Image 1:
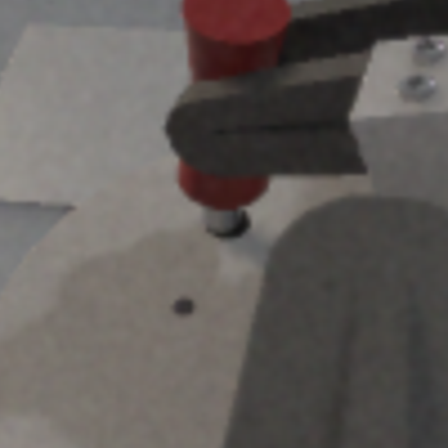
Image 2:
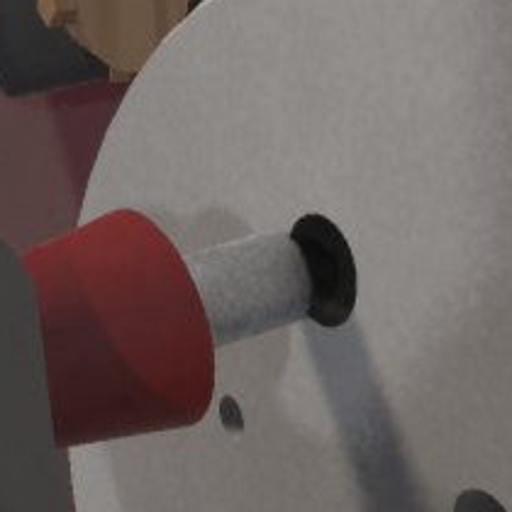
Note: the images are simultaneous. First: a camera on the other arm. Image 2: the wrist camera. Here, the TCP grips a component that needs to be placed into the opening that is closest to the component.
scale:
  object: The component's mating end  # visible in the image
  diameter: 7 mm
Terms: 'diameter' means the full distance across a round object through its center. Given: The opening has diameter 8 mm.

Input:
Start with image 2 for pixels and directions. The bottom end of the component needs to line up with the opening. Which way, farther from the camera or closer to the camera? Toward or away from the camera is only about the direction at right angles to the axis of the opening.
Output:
Closer
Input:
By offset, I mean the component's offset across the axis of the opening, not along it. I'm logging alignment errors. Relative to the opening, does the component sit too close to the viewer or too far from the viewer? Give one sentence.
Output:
It sits too far from the viewer.
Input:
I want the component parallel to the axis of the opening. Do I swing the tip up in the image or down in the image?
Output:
Down
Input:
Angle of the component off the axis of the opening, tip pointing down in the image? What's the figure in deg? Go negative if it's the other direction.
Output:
-6
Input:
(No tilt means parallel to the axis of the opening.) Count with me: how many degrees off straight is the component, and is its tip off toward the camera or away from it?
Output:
2 degrees, away from the camera.
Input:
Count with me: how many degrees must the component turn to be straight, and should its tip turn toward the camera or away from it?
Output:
2 degrees, toward the camera.
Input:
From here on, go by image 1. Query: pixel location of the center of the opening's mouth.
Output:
[228, 222]
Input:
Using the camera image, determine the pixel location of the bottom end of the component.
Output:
[220, 218]
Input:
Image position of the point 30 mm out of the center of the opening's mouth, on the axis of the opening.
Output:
[222, 92]
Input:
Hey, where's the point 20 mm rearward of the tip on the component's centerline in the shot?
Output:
[226, 139]
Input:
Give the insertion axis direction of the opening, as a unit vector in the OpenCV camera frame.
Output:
[-0.03, 0.65, 0.76]
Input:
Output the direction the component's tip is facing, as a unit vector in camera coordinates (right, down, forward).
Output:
[-0.11, 0.60, 0.79]
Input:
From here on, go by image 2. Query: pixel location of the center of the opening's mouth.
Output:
[320, 270]
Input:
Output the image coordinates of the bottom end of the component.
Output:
[286, 274]
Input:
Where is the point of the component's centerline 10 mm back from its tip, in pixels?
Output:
[165, 312]
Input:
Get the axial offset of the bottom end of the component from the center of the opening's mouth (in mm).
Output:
2
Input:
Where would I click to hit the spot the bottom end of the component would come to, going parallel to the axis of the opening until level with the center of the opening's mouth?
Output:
[308, 270]
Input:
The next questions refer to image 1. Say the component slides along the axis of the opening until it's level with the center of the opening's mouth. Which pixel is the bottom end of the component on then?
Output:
[220, 225]
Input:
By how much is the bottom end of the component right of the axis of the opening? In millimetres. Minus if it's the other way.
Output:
-1
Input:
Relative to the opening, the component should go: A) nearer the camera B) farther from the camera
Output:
B
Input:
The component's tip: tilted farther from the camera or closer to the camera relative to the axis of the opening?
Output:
Farther
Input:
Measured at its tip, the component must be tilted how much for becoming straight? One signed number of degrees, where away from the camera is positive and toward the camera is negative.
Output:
-4°
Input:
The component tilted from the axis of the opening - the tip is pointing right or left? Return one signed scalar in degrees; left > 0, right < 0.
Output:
4
